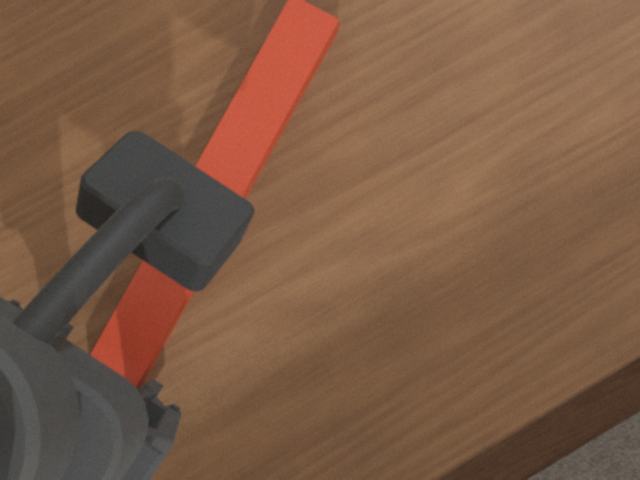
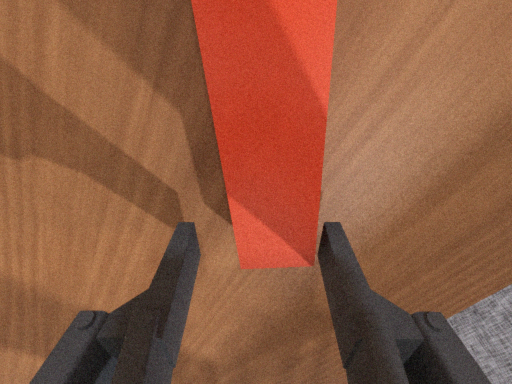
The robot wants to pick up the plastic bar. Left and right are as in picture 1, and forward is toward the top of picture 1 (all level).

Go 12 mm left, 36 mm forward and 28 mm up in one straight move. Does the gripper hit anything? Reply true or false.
true
